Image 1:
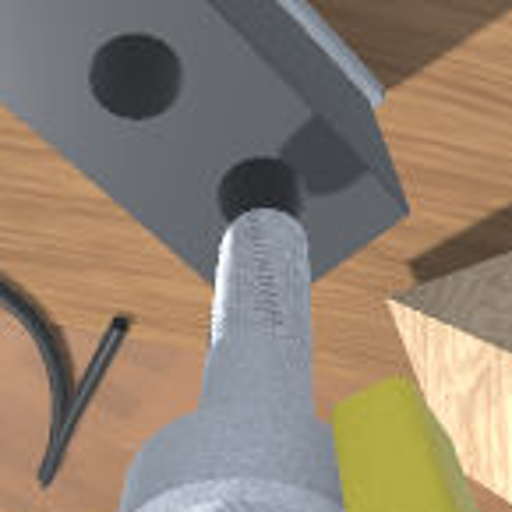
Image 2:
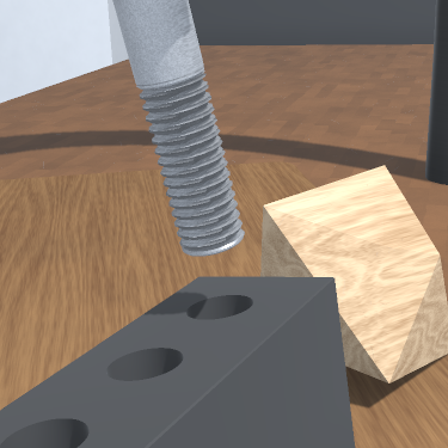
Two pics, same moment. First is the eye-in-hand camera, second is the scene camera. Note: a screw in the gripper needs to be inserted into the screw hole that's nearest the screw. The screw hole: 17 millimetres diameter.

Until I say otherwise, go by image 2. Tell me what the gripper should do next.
Tilt the screw's tail end 5 degrees right and 6 degrees away from the camera, pivoting on its tip. Shift the screw 1.2 mm left. Then push it straight in.
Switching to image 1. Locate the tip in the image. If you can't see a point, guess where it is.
(265, 247)
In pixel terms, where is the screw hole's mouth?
(261, 196)
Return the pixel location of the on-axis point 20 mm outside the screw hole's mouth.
(267, 253)
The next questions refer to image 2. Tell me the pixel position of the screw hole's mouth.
(219, 306)
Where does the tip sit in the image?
(213, 243)
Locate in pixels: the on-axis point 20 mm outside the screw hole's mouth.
(206, 229)
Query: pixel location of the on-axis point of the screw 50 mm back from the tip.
(158, 32)
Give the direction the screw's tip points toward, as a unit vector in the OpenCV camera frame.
[0.24, 0.87, 0.44]
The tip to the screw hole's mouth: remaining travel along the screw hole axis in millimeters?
16.2 mm
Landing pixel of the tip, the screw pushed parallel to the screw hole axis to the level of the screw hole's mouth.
(224, 305)
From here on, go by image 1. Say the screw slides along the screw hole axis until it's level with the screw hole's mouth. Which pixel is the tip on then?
(260, 201)
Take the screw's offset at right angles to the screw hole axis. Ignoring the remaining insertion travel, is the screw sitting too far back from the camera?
Yes.
